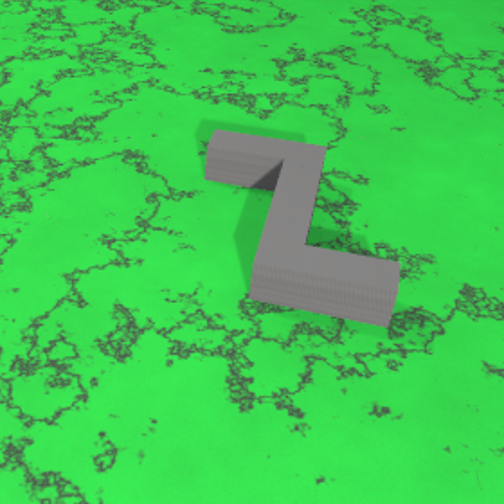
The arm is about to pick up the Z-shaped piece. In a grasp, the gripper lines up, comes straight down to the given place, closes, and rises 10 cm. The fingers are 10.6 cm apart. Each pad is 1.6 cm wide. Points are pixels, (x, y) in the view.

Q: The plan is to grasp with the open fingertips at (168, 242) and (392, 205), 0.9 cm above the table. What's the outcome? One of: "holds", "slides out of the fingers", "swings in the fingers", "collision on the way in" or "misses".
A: holds
